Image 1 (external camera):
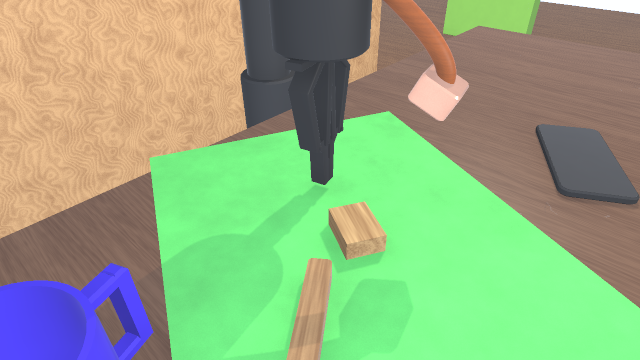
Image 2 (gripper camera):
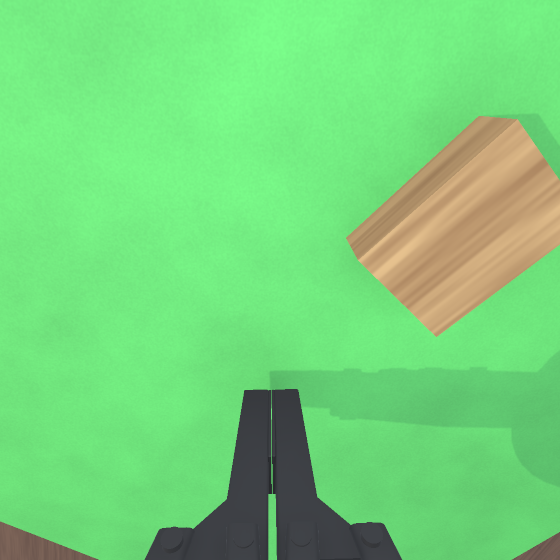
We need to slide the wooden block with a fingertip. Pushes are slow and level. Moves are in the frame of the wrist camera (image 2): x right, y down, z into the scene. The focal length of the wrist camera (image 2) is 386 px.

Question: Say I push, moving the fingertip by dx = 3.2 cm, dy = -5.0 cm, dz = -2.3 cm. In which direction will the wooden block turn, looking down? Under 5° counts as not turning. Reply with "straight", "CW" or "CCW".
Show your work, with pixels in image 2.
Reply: The push goes from (271, 407) to (385, 252).
In image 2, it goes mostly up.
The center of mass is at (456, 231).
The push's line passes left of the center of mass.
Pushing up, left of the center of mass, turns it clockwise.
Answer: CW

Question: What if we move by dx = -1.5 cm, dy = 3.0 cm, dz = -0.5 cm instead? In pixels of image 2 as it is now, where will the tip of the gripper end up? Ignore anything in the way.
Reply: (225, 506)
